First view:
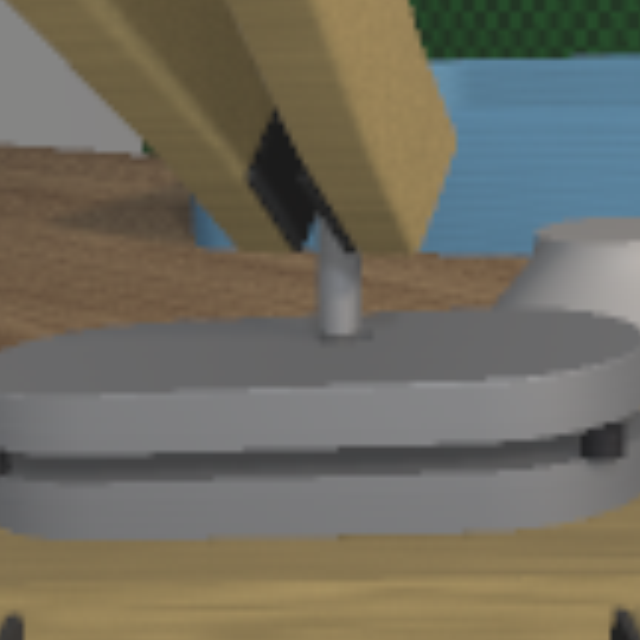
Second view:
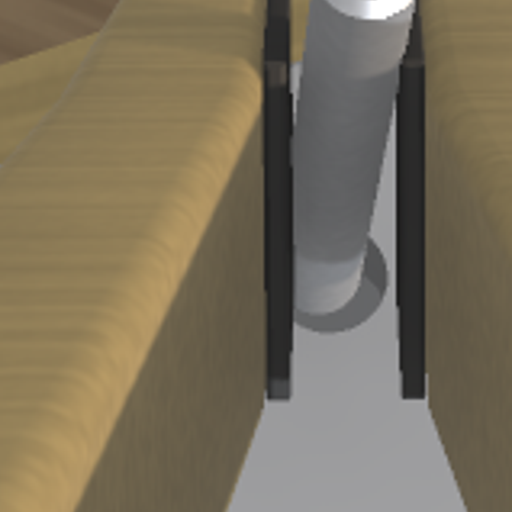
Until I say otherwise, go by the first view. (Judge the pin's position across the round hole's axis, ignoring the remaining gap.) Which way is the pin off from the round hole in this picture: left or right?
left
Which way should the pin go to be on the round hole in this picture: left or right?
right
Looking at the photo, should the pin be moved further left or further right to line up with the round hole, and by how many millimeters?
Further right, 1 mm
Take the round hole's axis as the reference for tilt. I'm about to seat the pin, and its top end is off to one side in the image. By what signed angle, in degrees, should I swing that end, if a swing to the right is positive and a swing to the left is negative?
-3°
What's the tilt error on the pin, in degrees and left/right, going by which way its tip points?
3° left
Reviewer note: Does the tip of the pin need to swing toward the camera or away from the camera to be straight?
The tip needs to swing 2° toward the camera.
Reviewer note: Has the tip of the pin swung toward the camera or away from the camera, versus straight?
The tip has swung 2° away from the camera.
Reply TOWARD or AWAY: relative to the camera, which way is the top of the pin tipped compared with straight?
TOWARD
